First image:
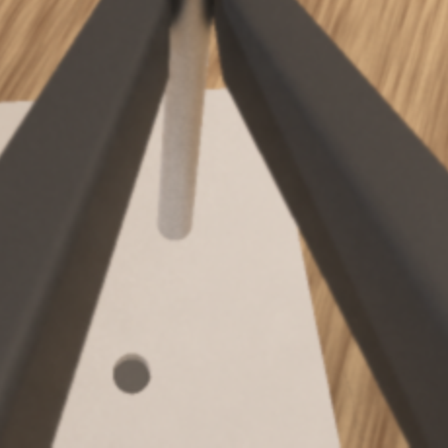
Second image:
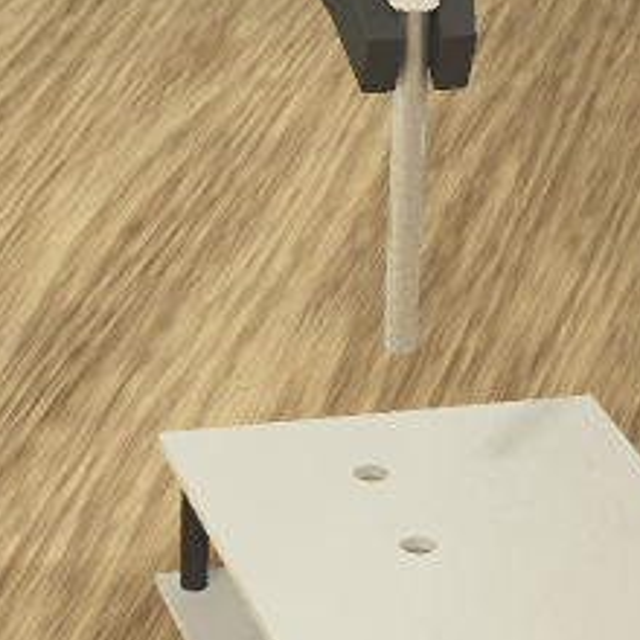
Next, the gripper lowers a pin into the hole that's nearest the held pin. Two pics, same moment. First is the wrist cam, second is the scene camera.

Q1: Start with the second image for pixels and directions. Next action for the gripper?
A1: Shift the pin 4 mm to the right and 6 mm further from the camera. Then guide it straight in.
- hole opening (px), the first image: [131, 373]
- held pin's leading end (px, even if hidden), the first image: [174, 225]
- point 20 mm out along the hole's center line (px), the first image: [134, 316]
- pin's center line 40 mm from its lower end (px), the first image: [187, 58]
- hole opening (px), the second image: [418, 545]
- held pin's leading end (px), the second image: [399, 348]
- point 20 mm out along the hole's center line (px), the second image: [423, 434]
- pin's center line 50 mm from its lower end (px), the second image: [411, 50]
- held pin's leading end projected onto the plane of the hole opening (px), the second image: [391, 560]
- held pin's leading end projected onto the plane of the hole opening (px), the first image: [165, 342]
